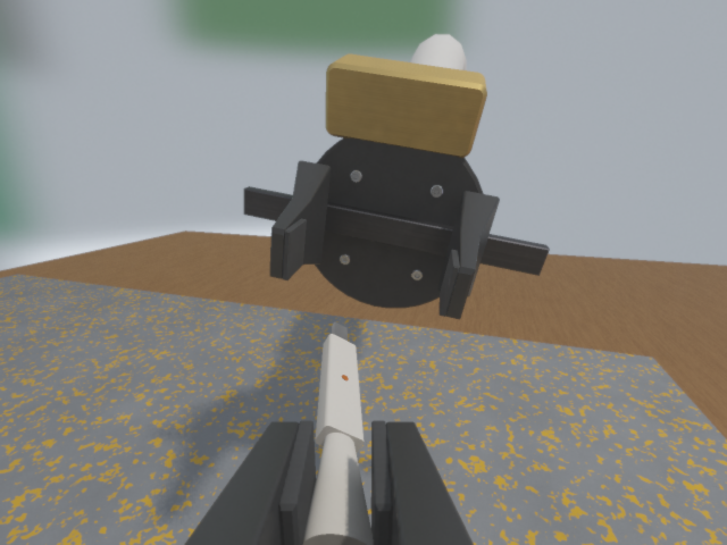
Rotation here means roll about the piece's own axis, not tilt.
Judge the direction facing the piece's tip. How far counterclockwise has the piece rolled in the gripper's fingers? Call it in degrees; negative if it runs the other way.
31
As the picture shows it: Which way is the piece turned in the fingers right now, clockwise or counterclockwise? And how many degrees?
31 degrees clockwise
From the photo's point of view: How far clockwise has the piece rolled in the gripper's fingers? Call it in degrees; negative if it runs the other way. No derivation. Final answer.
31
